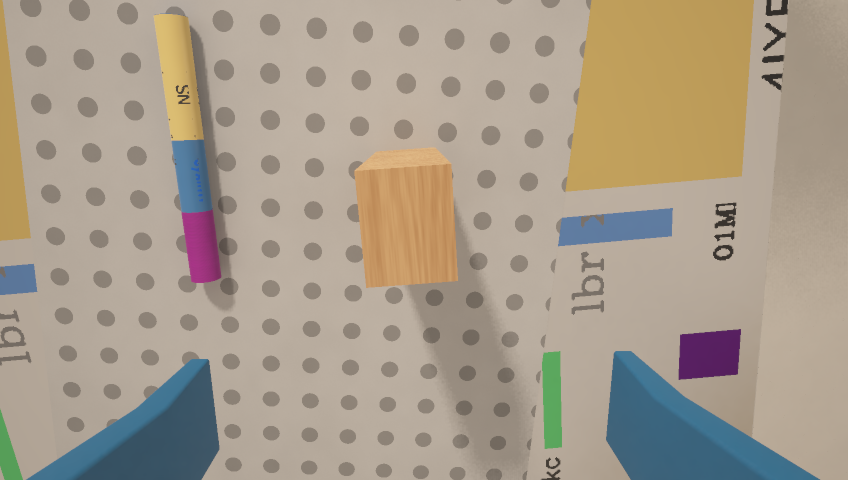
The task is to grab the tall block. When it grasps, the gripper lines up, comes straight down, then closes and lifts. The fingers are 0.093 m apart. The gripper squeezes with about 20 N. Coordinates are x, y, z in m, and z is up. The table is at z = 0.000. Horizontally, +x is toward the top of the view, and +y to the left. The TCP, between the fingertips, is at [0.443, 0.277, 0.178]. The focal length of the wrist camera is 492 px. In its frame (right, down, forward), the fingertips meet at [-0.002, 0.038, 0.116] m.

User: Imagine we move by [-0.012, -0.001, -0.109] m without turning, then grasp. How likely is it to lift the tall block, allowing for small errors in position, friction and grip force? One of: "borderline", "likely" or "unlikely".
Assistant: unlikely

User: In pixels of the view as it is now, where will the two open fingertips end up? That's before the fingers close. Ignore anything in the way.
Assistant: [312, 294] and [516, 291]

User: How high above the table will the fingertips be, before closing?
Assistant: 0.070 m

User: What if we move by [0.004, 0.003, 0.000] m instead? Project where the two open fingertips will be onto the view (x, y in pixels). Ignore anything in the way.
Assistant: [200, 388] and [598, 380]

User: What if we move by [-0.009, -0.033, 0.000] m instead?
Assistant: [358, 436] and [741, 427]
